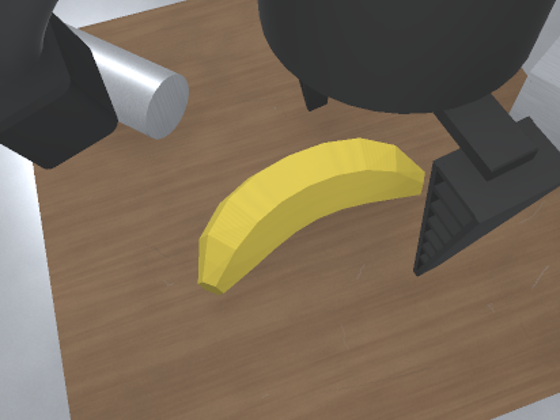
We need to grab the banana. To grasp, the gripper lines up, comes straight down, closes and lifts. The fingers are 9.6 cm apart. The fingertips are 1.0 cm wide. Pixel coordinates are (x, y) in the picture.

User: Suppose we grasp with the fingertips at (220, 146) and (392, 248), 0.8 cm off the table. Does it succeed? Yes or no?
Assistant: Yes
